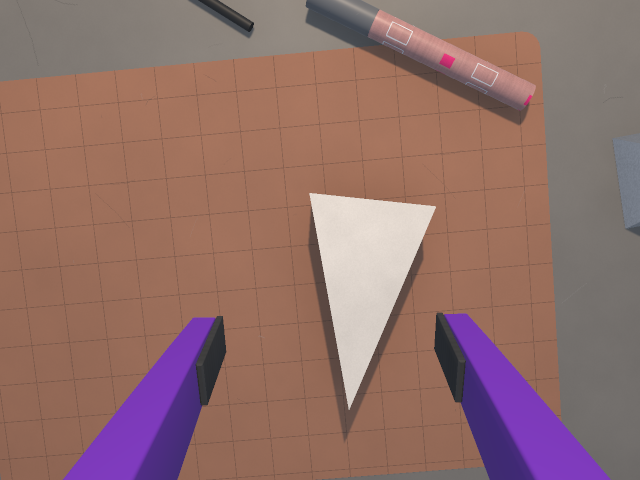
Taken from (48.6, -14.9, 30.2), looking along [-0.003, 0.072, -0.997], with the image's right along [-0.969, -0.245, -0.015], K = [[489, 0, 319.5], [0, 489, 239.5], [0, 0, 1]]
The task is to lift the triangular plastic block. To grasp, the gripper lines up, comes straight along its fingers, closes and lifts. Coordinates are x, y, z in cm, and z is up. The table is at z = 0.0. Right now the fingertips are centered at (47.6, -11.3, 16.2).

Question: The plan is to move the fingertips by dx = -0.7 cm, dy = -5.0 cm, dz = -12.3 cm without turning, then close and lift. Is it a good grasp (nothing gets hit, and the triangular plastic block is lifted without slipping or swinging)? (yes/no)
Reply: no

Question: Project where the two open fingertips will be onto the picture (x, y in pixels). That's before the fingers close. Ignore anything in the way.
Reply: (307, 188) and (421, 186)

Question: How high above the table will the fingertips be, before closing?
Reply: 3.9 cm

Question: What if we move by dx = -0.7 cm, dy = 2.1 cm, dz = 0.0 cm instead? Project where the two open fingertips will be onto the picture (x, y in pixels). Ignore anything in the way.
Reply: (231, 408) and (439, 405)

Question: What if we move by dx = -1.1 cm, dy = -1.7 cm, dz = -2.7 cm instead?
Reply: (285, 273) and (463, 270)
